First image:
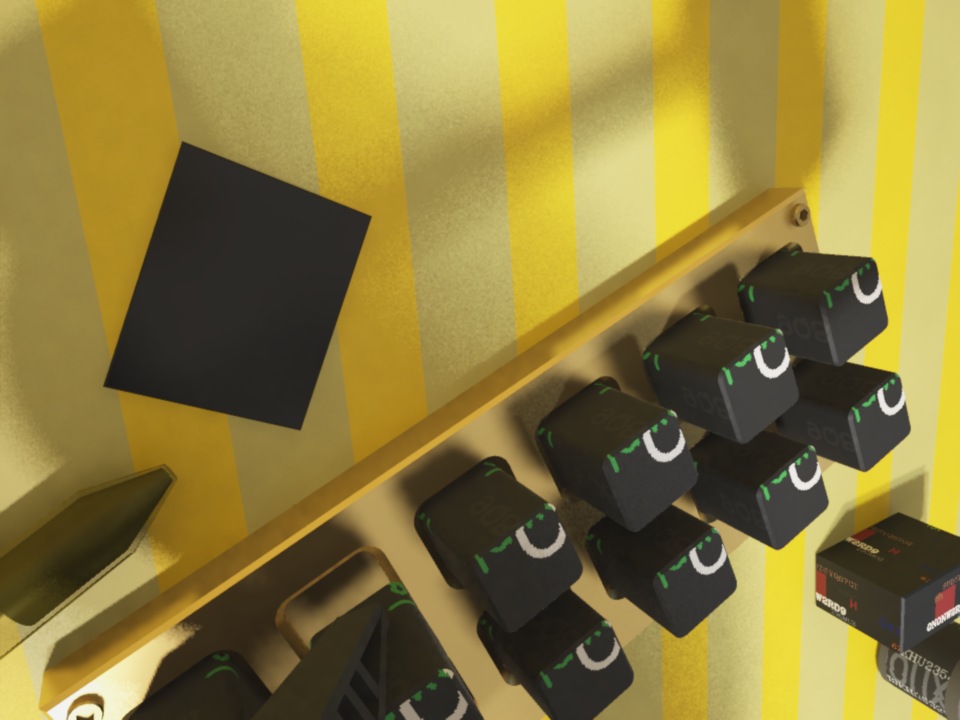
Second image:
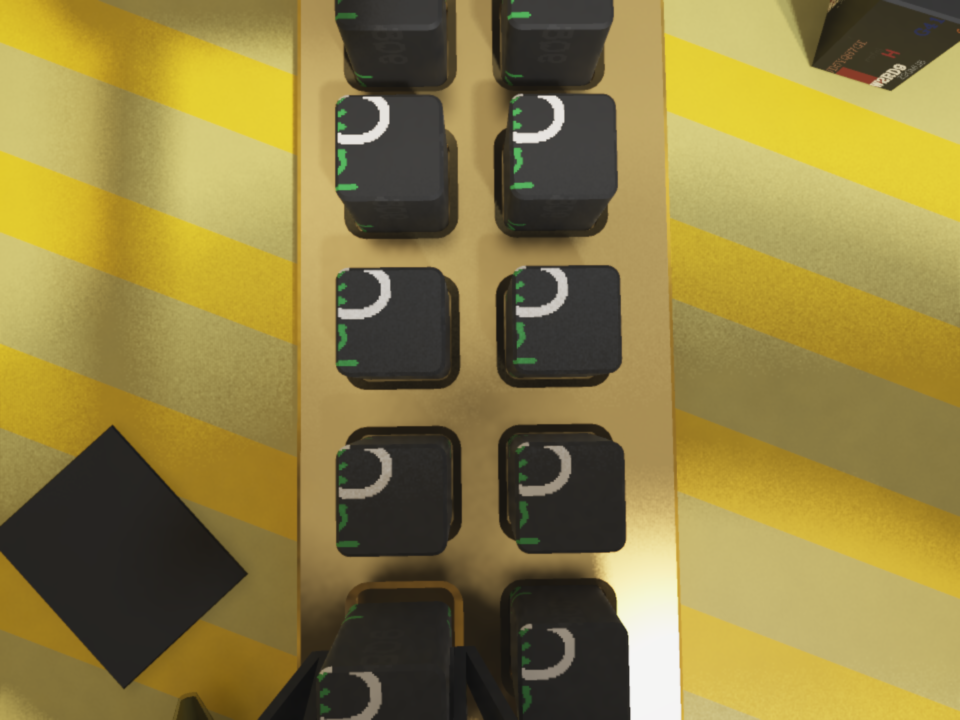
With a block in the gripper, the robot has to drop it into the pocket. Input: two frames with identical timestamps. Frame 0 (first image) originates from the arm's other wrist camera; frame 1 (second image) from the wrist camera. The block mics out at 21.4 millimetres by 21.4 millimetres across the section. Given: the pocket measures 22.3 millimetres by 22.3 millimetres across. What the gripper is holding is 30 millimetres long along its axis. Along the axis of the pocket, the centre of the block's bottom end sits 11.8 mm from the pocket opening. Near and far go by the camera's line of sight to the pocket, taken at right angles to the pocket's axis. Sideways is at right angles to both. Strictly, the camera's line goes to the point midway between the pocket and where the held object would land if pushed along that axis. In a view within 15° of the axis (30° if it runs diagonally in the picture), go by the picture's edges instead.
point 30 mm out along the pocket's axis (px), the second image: (388, 698)
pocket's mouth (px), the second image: (404, 641)
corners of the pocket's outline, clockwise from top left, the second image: (353, 591), (454, 589), (455, 691), (354, 693)
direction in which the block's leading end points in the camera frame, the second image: [-0.01, -0.02, 1.00]
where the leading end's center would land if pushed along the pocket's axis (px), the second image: (405, 633)

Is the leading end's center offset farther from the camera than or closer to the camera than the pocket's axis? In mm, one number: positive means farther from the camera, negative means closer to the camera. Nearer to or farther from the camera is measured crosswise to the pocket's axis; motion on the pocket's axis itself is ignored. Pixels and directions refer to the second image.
-1.8
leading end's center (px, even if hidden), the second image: (400, 652)
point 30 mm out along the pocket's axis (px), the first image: (399, 701)
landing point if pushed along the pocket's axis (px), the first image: (358, 613)
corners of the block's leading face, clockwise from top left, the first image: (308, 639), (395, 579), (438, 645), (357, 704)
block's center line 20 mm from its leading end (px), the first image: (404, 708)
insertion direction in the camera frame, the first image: [-0.46, -0.19, 0.87]

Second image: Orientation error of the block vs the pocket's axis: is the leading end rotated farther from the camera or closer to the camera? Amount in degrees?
closer, 4°

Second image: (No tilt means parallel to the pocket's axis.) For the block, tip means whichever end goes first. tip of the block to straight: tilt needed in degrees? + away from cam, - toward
+4°
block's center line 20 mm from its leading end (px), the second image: (388, 701)
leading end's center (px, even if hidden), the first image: (376, 642)
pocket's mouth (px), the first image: (350, 617)

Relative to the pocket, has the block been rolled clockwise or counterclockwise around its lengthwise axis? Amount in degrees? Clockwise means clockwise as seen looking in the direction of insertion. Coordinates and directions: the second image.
counterclockwise, 1°

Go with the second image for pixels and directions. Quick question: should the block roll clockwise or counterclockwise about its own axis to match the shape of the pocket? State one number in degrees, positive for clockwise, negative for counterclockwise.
1

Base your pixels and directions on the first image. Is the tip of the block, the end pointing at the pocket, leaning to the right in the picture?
Yes

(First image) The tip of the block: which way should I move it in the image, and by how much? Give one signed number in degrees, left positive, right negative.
4°
